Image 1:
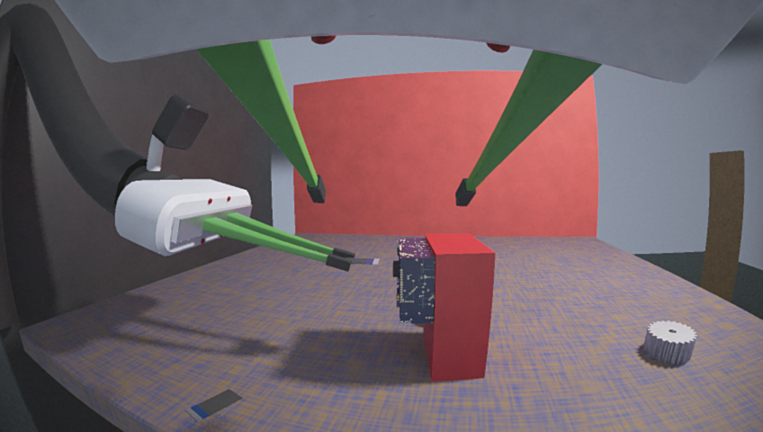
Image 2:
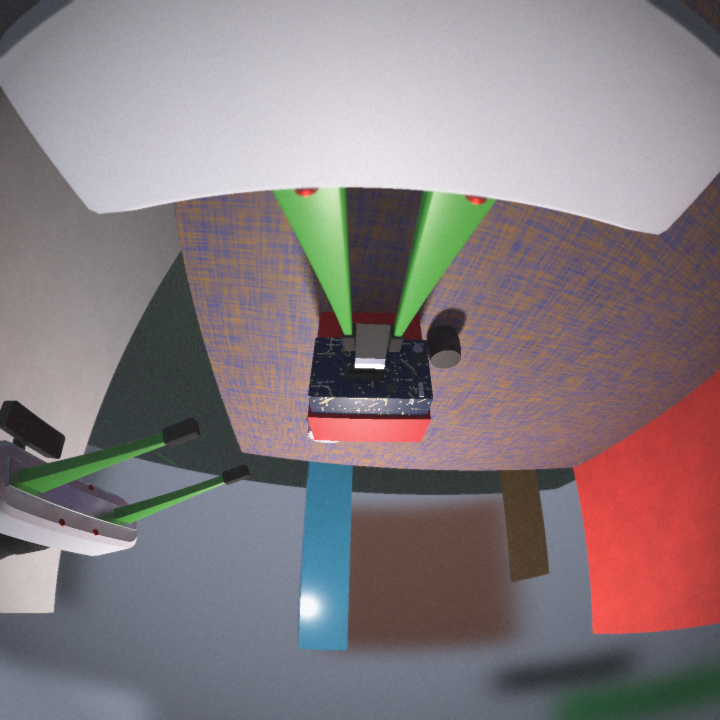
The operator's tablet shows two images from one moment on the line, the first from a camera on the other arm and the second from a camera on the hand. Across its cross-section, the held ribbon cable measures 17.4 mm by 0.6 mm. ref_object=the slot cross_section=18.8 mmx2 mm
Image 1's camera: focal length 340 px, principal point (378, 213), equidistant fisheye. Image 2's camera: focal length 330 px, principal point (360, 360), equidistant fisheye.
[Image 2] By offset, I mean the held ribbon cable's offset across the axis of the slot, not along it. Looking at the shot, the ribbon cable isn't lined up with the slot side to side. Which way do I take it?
Left
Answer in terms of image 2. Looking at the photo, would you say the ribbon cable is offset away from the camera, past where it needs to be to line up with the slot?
No
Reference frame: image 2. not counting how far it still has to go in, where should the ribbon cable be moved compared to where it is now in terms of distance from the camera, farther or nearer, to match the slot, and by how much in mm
farther, 4.7 mm
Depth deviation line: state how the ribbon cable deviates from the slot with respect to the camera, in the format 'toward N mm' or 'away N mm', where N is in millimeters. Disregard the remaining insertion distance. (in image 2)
toward 4.7 mm
